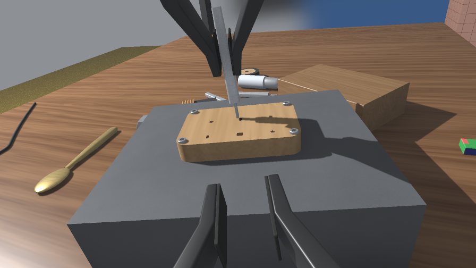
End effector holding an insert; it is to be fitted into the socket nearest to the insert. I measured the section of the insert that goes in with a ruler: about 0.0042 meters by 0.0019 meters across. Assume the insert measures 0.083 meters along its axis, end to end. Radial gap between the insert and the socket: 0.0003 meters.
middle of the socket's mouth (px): (240, 119)
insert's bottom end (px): (237, 117)
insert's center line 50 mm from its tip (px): (225, 55)
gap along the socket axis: 1.2 mm
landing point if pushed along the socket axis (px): (238, 118)
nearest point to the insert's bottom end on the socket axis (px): (240, 117)
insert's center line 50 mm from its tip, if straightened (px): (229, 56)
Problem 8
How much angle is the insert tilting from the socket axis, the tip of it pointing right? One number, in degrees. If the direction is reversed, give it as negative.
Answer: 3.5
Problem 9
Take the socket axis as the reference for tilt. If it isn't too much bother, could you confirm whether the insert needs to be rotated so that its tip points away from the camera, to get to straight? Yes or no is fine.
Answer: Yes
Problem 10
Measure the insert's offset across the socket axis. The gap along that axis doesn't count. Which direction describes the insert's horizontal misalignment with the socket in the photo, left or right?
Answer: Left
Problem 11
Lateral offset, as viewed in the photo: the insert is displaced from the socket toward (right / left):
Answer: Left
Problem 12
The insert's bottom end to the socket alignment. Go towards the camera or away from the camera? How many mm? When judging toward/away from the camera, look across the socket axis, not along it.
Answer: towards, 1.8 mm
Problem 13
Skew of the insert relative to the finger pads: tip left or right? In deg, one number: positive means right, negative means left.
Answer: 5.8
